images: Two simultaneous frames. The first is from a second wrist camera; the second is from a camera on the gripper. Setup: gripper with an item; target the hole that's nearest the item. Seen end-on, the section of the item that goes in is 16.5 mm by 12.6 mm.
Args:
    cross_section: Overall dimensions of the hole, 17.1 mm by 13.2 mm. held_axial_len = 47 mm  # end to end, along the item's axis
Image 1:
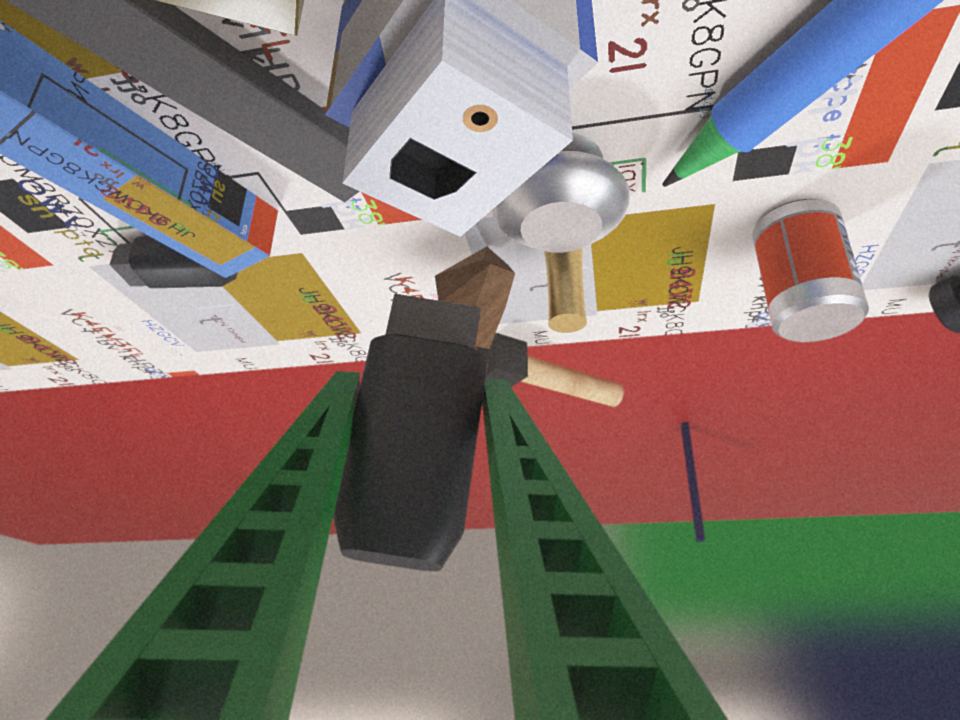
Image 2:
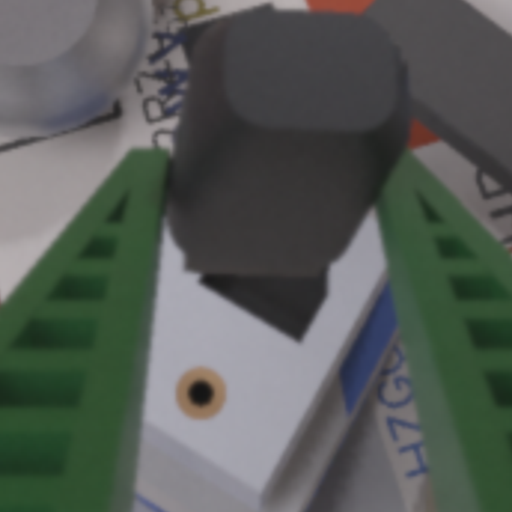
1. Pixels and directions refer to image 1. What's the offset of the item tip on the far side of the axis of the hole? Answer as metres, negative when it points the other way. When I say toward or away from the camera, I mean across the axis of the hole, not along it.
-0.0051
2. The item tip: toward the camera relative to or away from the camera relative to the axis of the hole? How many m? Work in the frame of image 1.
toward, 0.0051 m
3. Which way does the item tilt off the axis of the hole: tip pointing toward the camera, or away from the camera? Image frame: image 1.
toward
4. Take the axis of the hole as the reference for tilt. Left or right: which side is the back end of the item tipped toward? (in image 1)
Left
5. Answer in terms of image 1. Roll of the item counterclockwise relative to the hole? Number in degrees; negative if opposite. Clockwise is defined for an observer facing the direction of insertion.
31
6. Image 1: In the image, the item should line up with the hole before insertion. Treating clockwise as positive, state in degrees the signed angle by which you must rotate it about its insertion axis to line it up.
+31°
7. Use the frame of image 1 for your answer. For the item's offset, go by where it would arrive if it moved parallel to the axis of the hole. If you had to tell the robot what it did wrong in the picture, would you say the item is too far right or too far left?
I'd say it's too far right.
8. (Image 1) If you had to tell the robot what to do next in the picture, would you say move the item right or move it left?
I'd say move it left.
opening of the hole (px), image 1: (427, 173)
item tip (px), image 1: (436, 315)
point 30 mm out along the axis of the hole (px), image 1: (421, 283)
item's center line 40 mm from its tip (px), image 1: (399, 519)
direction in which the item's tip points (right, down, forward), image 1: [0.13, -0.89, 0.43]
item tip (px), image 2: (250, 225)
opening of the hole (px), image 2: (271, 273)
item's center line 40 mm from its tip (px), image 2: (299, 96)
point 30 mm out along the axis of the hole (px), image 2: (275, 211)
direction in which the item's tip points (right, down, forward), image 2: [-0.12, 0.51, 0.85]
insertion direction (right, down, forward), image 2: [0.00, 0.48, 0.88]
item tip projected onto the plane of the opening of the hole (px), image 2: (249, 307)
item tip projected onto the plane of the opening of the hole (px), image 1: (443, 158)
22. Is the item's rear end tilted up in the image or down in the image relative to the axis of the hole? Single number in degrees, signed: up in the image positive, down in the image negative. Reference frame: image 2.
2
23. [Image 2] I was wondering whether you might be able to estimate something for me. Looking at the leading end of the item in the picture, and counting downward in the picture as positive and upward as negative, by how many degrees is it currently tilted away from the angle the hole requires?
+2°
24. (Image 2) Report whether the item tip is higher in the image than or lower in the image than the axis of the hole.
lower
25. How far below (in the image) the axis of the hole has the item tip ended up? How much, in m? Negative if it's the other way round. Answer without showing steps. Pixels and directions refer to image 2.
0.0051
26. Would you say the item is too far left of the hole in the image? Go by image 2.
Yes
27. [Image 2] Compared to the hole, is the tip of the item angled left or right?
Left.
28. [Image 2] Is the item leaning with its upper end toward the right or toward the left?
Its upper end is leaning toward the right.
